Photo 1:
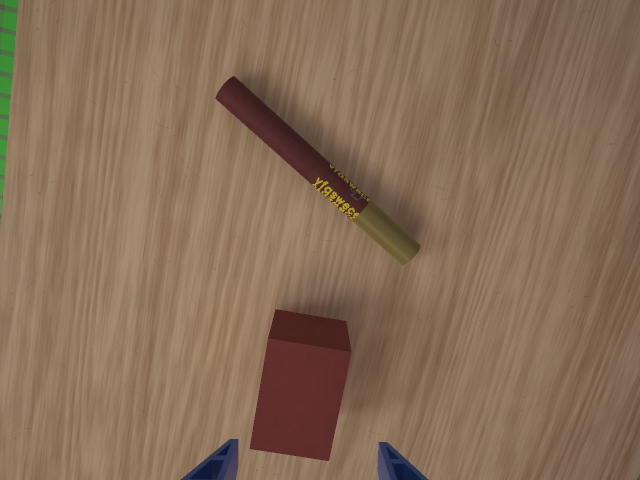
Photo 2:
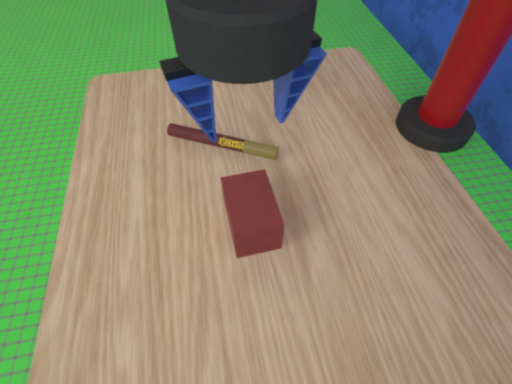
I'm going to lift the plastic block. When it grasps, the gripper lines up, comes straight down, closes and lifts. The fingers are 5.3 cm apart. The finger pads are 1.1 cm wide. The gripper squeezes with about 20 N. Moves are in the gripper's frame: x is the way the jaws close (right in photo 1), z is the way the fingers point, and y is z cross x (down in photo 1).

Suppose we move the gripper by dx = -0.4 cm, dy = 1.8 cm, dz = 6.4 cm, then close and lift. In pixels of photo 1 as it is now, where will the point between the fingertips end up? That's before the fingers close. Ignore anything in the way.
[302, 403]

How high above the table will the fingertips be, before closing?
4.8 cm

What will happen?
The fingers miss it, and close on air.

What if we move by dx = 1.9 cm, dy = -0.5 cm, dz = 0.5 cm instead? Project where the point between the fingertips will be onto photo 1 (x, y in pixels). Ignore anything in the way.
[357, 433]

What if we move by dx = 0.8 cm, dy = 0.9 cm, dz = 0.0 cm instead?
[329, 473]
